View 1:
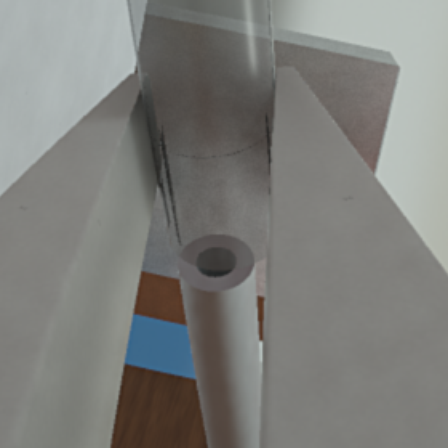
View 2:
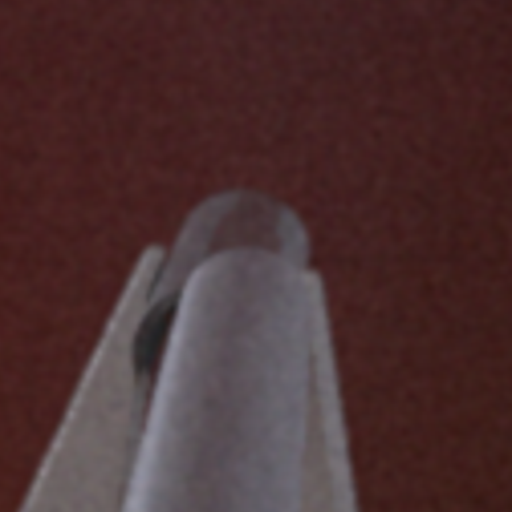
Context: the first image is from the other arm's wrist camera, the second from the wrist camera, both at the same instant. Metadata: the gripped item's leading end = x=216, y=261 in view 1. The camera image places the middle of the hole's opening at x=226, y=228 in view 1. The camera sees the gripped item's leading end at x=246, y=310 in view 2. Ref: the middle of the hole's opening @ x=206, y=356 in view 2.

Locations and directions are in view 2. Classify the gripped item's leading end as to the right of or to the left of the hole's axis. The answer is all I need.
right

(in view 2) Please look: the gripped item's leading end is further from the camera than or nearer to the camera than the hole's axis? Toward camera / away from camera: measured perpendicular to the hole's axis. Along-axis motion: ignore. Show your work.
View 2: tip at x=246, y=310, hole at x=206, y=356
View 1: tip at x=216, y=261, hole at x=226, y=228
Let g be the gap along the axis, d the offset away from view 2's camera, and s the offset to the right in view 2
s ≈ 2.7 mm
In view 2 it looks -6.3 mm out along the axis: 0.35 g + 0.94 d - 0.01 s = -6.3
In view 1 it looks 6.0 mm out along the axis: 0.74 g + 0.68 d = 6.0
Solving: g = 21.6 mm, d = -14.7 mm
=> nearer

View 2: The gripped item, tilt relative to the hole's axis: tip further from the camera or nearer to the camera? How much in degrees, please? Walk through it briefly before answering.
If it were straight, the gripped item would be seen about 19° from end-on
It's seen about 16° from end-on
Its back end leans 19 - 16 = 3° nearer to the camera, so its tip points further from the camera
=> further, 3°

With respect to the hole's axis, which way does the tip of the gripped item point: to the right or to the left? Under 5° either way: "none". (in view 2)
none
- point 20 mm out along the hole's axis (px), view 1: x=238, y=312
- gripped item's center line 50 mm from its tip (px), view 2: x=220, y=461
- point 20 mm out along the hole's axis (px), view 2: x=186, y=413
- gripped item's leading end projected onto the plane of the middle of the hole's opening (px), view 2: x=263, y=256
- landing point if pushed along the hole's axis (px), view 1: x=202, y=172

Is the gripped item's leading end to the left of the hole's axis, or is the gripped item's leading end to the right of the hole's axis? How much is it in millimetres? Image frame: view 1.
left, 2.6 mm
